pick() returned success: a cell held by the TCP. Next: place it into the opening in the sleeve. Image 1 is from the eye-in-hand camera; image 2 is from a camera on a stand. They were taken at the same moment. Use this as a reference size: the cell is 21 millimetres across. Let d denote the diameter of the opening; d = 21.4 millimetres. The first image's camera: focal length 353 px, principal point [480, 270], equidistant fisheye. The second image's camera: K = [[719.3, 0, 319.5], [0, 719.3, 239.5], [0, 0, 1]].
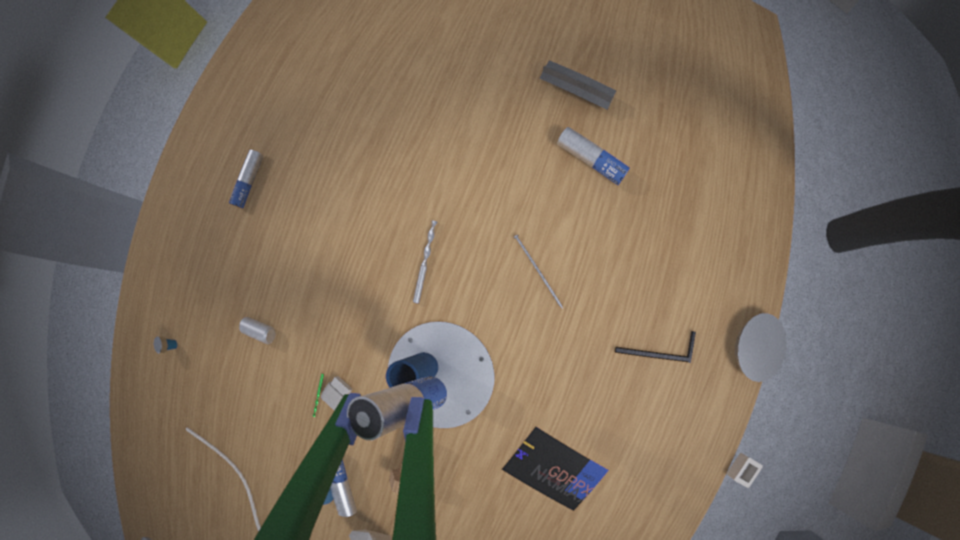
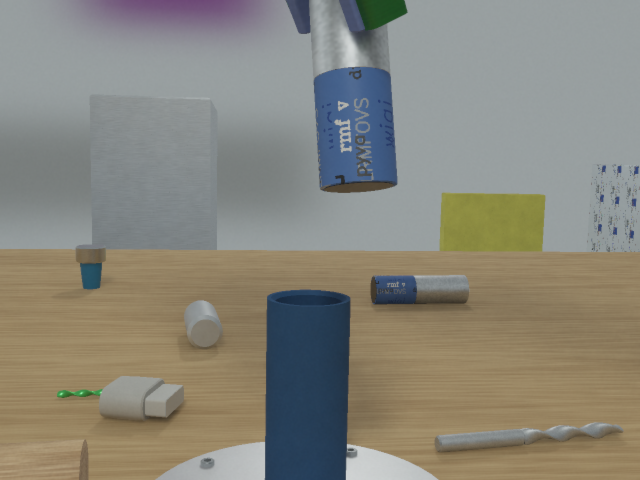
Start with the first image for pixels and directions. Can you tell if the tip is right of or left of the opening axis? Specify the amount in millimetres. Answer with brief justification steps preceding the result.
Tip at [432, 392], opening at [402, 377]
Gap along the axis ≈ 36.5 mm
Pushed straight in, it lands at [444, 381]
Its miss has a component of 42.9 px right
Scale that way ≈ 1.31 px/mm
Offset = 42.9 / 1.31 = 32.7 mm
Final answer: right, 32.7 mm

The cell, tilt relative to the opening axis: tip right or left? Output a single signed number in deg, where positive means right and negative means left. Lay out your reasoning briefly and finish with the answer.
Tip at [432, 392]
50 mm back along its center line: [388, 410]
If it were straight, that would be at [406, 413]
The difference has a component of 19.1 px left
At about 1.9 px/mm, that's 19.1 / 1.9 = 10.1 mm
Its back end leans asin(10.1 / 50) = 12° that way, so its tip points right
Final answer: 12

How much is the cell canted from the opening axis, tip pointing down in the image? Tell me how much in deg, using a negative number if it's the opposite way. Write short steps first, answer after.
Tip at [432, 392]
50 mm back along its center line: [388, 410]
If it were straight, that would be at [406, 413]
The difference has a component of 1.1 px up in the image
At about 1.91 px/mm, that's 1.1 / 1.91 = 0.6 mm
Its back end leans asin(0.6 / 50) = 1° that way, so its tip points down in the image
Final answer: 1

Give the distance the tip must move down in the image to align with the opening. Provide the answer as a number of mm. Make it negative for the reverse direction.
-1.3

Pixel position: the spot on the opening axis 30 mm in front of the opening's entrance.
[387, 385]

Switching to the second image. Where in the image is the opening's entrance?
[308, 297]

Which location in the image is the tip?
[358, 187]

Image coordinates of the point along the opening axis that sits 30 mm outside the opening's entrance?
[310, 203]

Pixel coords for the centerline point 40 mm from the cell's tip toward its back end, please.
[349, 42]

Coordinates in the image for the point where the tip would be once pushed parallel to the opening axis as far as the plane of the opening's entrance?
[355, 320]
